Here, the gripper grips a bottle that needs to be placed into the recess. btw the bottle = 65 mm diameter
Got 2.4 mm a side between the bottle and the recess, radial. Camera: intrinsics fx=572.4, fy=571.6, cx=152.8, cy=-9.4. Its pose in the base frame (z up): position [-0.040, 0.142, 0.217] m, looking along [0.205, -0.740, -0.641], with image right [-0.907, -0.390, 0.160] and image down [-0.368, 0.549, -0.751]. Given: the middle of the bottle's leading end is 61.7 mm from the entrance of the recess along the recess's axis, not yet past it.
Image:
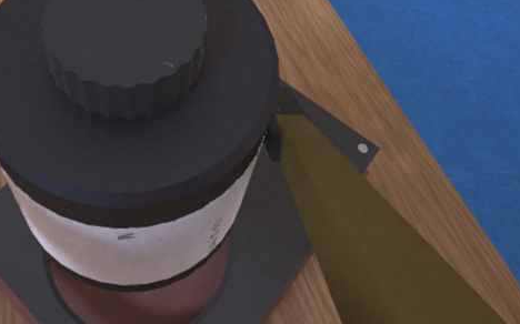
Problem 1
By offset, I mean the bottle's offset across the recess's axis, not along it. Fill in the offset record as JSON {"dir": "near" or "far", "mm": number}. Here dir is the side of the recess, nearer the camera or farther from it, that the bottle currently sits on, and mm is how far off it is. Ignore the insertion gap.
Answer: {"dir": "near", "mm": 1.4}
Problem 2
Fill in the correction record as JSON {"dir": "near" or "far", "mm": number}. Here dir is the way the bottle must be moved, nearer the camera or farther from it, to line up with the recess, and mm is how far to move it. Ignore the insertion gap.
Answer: {"dir": "far", "mm": 1.4}
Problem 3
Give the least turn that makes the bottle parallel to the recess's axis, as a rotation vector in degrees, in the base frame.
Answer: [0, 0, 0]
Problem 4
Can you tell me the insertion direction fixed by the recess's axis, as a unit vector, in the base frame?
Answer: [-0.07, -0.21, -0.97]
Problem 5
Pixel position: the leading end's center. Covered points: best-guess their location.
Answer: (132, 174)
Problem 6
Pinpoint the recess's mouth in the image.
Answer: (138, 234)
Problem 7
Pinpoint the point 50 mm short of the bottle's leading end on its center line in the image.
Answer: (128, 89)
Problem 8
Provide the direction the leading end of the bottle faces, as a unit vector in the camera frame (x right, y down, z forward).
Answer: [-0.01, 0.64, 0.77]
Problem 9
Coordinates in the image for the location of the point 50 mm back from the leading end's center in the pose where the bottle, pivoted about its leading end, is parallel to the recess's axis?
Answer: (128, 90)
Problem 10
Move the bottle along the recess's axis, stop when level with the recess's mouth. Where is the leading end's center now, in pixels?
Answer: (135, 238)
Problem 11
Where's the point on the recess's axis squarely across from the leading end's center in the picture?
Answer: (136, 169)
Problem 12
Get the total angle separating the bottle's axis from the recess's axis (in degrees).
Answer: 0 degrees
